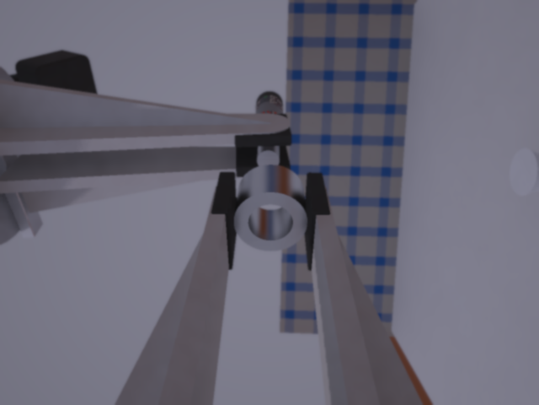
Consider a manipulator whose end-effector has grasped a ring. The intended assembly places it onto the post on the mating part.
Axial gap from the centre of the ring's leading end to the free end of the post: 2.62 cm
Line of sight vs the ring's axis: 33°
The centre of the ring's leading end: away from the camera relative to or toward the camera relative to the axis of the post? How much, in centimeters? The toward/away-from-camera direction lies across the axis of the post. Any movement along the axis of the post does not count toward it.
Toward, 0.06 cm
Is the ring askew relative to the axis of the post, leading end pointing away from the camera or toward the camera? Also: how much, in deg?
0°
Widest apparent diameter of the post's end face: 22 px
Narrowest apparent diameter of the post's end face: 20 px
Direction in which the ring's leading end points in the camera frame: [0.01, -0.56, 0.83]
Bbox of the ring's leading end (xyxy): [237, 164, 303, 219]
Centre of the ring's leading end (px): (270, 193)
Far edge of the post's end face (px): (268, 170)
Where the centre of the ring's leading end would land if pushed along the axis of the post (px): (271, 159)
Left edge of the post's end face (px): (257, 160)
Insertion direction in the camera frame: [0.01, -0.56, 0.83]
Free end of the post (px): (268, 160)
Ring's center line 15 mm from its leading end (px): (270, 217)
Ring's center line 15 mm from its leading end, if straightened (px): (270, 217)
